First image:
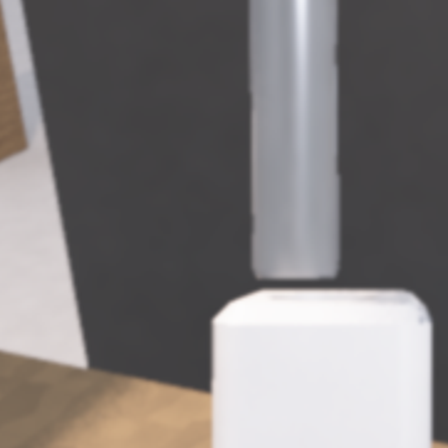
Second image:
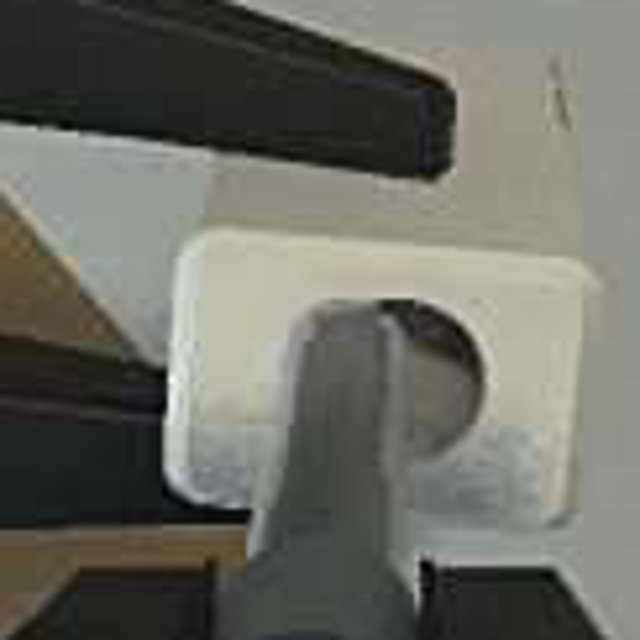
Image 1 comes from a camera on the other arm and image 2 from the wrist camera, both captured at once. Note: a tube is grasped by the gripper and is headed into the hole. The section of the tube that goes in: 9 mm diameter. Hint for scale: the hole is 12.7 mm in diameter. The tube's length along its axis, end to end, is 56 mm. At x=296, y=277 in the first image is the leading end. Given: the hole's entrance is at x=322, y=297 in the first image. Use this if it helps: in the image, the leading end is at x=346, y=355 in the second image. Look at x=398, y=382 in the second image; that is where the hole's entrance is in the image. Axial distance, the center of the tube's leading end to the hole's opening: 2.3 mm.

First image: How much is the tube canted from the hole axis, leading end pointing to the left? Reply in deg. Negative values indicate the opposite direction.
-1
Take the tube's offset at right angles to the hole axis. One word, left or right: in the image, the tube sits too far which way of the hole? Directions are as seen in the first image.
left
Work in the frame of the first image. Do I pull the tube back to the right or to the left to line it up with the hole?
right
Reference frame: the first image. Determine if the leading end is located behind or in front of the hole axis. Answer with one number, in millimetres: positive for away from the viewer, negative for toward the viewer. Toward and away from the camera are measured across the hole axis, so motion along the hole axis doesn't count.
-3.7
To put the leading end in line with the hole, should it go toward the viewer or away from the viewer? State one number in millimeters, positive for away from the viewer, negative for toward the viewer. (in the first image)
3.7
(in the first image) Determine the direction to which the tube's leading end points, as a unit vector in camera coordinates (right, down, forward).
[0.01, 1.00, -0.02]
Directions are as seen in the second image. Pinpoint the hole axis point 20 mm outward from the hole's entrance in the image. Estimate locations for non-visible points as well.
x=392, y=490
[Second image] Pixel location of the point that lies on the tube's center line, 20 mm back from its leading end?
x=335, y=458
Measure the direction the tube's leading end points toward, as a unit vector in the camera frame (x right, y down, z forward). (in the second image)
[0.02, -0.25, 0.97]
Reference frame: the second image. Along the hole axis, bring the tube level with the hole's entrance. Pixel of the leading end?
x=347, y=344
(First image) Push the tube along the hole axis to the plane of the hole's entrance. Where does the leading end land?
x=296, y=298
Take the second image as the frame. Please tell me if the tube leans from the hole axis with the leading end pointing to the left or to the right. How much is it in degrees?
0 degrees
